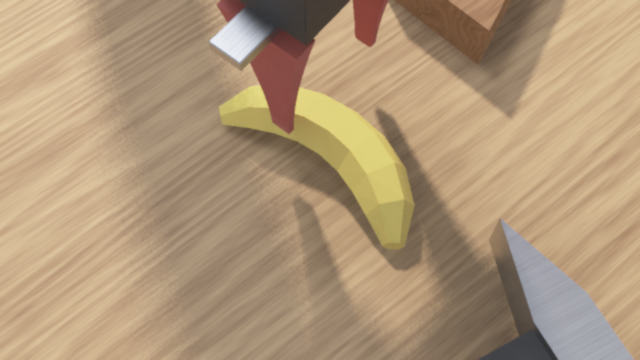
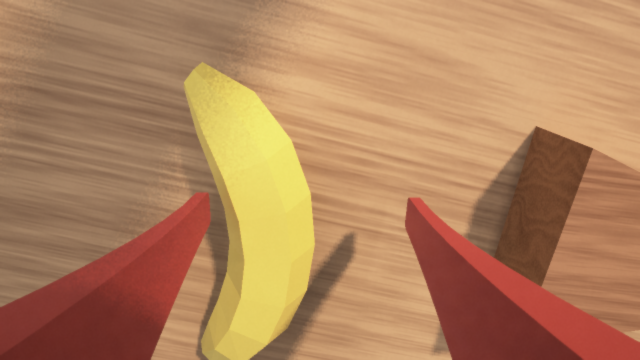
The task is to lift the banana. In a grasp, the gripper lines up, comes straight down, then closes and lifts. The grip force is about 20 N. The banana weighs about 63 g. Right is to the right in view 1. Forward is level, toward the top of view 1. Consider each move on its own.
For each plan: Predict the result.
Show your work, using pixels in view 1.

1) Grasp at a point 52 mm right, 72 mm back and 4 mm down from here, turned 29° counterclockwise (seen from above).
Open fingertips: (423, 272) and (439, 152)
Their height above the table: 23 mm
Way in: clear.
Between the pads: nothing. They close 11 mm to the side of it.
Answer: The fingers miss it, and close on air.

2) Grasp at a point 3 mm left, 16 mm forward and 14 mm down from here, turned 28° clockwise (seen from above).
Open fingertips: (264, 92) and (373, 53)
Their height above the table: 13 mm
Way in: a finger hits the banana at (266, 87).
Answer: A finger hits the banana on the way in.

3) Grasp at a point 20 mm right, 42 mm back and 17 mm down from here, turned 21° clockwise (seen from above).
Open fingertips: (310, 198) and (417, 142)
Their height above the table: 9 mm
Way in: clear.
The fingers overlap it by 18 mm from their tips.
Width at the pads: 31 mm
Once gripped, the pads press on it head-on.
Weight: about 63 g
Center of mass: (330, 142), 22 mm horizontally from the middle of where it's gripped
The pads can hold that.
Answer: It's held firmly, and lifts cleanly.

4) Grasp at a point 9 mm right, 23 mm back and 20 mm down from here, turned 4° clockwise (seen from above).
Open fingertips: (299, 179) and (381, 101)
Their height above the table: 6 mm
Way in: clear.
The fingers overlap it by 21 mm from their tips.
Width at the pads: 32 mm
Once gripped, the pads press on it about 5° from head-on.
Weight: about 63 g
Center of mass: (330, 142), 6 mm horizontally from the middle of where it's gripped
The pads can hold that.
Answer: It's held firmly, and lifts cleanly.

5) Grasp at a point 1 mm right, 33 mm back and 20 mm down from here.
Open fingertips: (288, 198) and (365, 114)
Their height above the table: 7 mm
Way in: clear.
The fingers overlap it by 21 mm from their tips.
Width at the pads: 32 mm
Once gripped, the pads press on it head-on.
Weight: about 63 g
Center of mass: (330, 142), 6 mm horizontally from the middle of where it's gripped
The pads can hold that.
Answer: It's held firmly, and lifts cleanly.
